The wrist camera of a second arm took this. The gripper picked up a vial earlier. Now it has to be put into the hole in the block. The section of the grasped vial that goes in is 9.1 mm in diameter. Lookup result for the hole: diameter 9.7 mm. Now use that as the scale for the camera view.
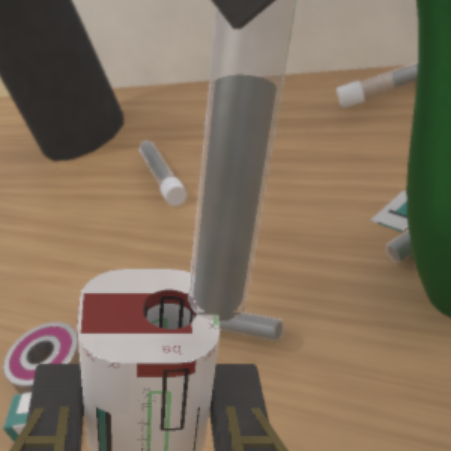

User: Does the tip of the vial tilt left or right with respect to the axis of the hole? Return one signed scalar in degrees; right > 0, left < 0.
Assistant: -1
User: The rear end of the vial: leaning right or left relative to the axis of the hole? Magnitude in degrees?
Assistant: Right, 1 deg
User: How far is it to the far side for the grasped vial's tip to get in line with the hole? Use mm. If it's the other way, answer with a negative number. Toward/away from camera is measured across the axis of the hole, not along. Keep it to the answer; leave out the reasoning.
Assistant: +7.1
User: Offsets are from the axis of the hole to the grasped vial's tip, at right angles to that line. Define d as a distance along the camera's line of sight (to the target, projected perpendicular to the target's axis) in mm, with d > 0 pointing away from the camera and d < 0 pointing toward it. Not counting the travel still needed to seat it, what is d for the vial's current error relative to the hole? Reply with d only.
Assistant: -7.1
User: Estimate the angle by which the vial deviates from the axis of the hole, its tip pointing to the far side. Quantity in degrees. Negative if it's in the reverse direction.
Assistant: -7
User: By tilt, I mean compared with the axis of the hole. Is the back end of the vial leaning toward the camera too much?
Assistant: No
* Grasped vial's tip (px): (216,304)
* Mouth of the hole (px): (170,308)
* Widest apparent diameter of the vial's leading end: 52 px
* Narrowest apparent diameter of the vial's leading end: 32 px
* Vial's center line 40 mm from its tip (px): (250,46)
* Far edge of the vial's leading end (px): (217,289)
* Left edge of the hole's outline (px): (142,306)
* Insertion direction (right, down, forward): [0.00, 0.72, 0.70]
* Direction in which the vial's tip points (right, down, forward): [-0.03, 0.79, 0.61]
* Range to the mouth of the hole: 11.8 cm
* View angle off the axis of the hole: 44 deg
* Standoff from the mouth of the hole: 9.1 mm
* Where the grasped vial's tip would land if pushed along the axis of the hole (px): (212,343)
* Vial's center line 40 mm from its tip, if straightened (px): (246,61)
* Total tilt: 7 deg
